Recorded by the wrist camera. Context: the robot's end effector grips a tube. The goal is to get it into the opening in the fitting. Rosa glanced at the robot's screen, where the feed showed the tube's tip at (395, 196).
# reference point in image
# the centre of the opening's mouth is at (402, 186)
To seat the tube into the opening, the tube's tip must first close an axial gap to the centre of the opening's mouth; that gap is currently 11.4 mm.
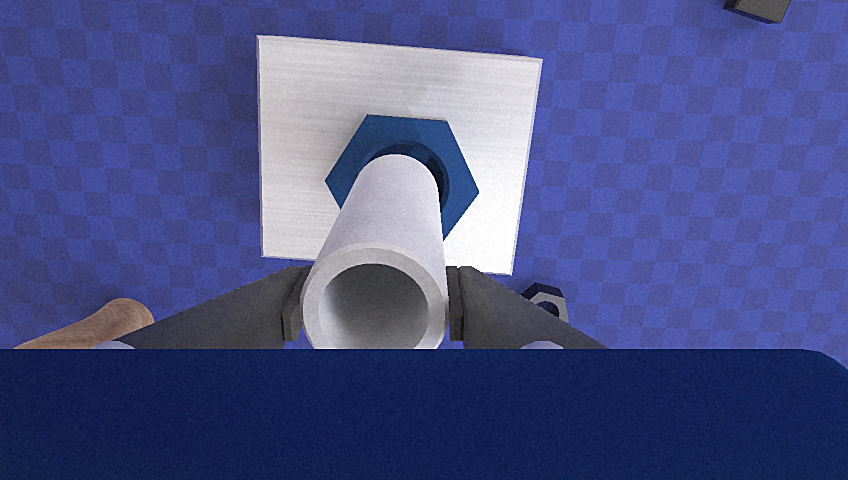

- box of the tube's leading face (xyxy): [353, 154, 438, 236]
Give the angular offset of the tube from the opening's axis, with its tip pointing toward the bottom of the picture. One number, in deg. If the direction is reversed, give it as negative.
0
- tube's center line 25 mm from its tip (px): (390, 225)
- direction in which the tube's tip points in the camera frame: [0.00, -0.33, 0.94]
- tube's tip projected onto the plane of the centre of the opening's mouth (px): (397, 186)
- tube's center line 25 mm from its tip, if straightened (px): (390, 225)
